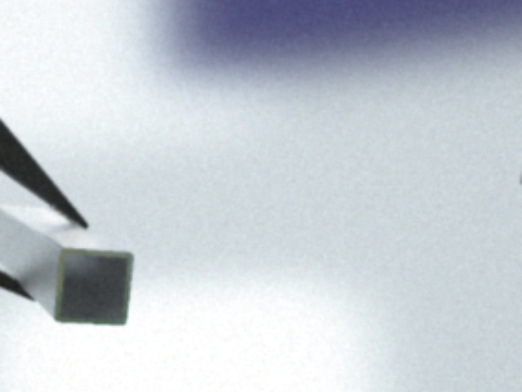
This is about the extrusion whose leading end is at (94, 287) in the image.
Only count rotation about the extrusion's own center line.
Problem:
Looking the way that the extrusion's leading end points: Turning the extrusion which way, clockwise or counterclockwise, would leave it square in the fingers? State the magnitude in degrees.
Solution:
Counterclockwise, 32°
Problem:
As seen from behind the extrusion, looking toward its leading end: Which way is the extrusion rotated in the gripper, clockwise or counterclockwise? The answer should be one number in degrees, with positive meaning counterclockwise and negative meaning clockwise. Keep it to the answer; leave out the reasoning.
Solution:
-32
